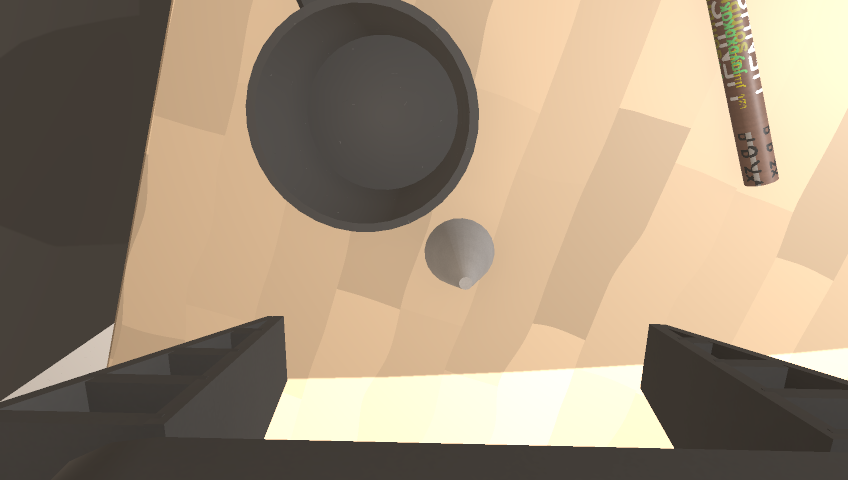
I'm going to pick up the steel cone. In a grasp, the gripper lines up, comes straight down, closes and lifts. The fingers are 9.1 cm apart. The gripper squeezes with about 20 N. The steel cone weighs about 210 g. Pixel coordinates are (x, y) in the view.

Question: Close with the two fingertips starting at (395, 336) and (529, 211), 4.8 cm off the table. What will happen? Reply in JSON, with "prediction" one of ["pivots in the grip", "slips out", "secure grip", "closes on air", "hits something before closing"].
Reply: {"prediction": "secure grip"}
